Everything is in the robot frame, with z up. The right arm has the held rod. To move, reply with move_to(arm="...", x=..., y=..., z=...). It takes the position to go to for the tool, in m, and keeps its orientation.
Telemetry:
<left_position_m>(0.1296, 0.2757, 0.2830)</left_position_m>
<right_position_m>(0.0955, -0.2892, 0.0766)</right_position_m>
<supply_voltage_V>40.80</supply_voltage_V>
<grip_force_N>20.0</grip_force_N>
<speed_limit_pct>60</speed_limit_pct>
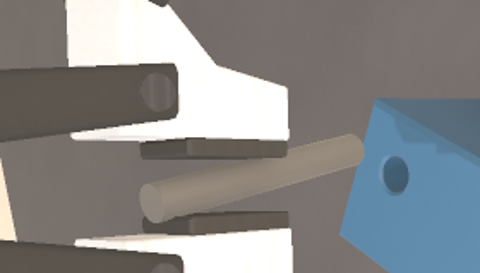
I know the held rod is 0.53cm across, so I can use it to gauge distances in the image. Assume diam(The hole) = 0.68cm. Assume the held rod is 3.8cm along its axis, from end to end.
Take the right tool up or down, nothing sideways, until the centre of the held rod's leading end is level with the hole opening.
move_to(arm="right", x=0.0955, y=-0.2892, z=0.0637)
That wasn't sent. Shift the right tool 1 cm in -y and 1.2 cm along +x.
move_to(arm="right", x=0.1075, y=-0.2992, z=0.0766)
